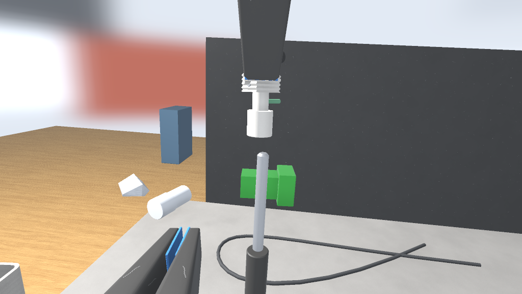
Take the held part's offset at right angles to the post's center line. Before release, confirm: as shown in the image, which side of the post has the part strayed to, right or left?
Left
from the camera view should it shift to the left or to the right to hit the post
to the right
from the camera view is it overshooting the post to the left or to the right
to the left
